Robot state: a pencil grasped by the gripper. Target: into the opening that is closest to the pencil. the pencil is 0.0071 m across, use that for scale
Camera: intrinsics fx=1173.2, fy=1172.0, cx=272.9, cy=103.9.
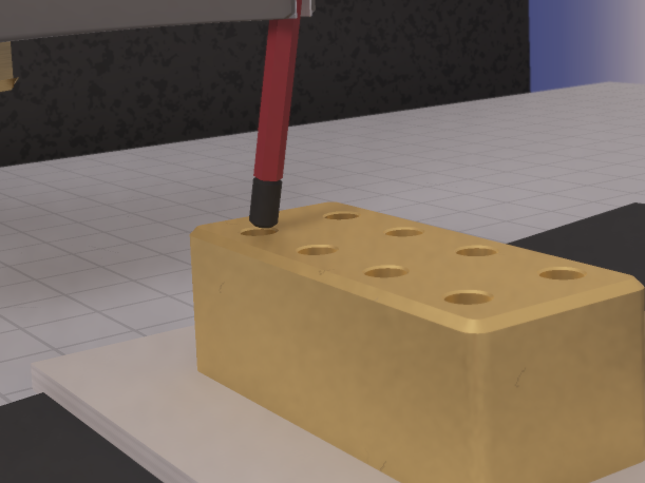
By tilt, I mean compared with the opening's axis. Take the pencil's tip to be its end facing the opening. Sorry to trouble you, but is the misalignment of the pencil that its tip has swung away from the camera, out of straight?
Yes
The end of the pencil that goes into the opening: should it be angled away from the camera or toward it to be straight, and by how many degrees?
Toward the camera, 8°
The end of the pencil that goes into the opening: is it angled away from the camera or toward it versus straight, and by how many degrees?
Away from the camera, 8°
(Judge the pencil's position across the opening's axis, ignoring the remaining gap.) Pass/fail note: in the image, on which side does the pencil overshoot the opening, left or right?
Right
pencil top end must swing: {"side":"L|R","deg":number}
{"side":"L","deg":8}
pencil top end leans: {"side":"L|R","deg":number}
{"side":"R","deg":8}
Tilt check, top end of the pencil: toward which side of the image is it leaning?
Right
